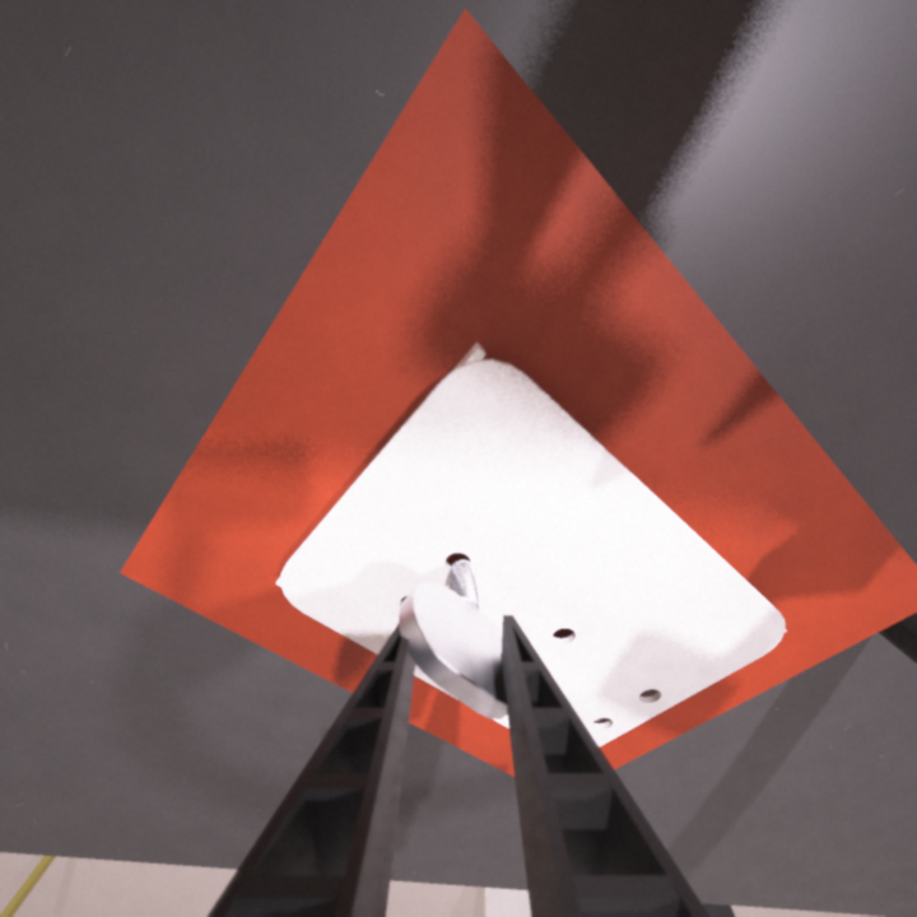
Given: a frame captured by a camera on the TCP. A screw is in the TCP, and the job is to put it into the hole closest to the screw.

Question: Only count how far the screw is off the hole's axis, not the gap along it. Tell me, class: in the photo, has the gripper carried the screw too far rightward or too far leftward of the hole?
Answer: It has carried it too far rightward.
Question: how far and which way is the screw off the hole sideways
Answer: 1.9 mm right
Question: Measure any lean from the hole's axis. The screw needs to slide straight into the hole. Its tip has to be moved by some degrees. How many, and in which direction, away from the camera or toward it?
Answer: 9 degrees, toward the camera.
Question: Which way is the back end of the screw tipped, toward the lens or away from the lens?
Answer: Toward the lens
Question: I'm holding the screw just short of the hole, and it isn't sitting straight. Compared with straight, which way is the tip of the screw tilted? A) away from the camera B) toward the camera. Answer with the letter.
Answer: A
